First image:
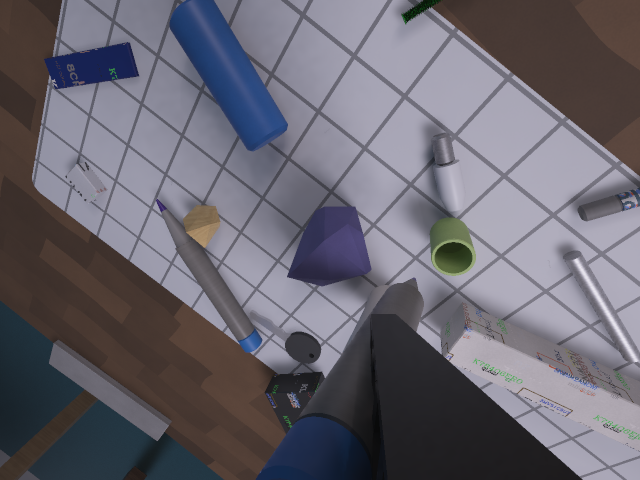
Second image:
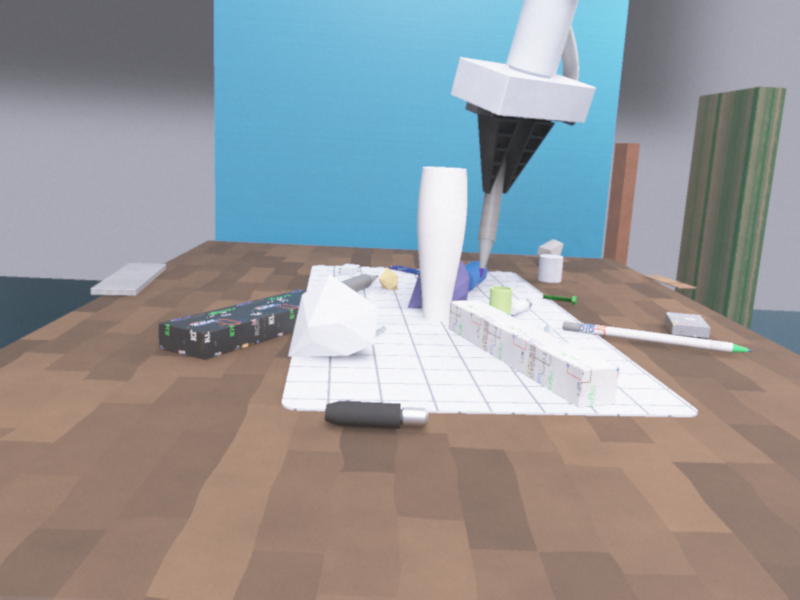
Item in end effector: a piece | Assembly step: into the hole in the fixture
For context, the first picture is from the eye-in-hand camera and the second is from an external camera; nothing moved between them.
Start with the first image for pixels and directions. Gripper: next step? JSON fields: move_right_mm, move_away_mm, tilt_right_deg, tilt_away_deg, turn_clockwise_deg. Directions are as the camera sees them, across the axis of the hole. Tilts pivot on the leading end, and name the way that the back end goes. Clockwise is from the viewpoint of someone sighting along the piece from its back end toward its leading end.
{"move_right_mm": 17.6, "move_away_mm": -6.5, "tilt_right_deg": 5, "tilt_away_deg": 16, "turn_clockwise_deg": 0}

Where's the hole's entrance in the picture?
[453, 258]

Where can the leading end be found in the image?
[414, 279]

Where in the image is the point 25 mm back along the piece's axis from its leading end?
[406, 295]

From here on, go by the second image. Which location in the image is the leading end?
[480, 277]

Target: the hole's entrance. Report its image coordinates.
[501, 288]

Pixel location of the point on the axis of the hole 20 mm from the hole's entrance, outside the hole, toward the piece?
[503, 265]

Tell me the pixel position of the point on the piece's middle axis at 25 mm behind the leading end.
[484, 249]

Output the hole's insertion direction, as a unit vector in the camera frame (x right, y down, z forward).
[-0.05, 0.98, 0.21]

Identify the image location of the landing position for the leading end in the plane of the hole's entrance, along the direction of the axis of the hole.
[480, 285]

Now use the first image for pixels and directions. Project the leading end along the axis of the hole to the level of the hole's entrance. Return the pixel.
[414, 271]
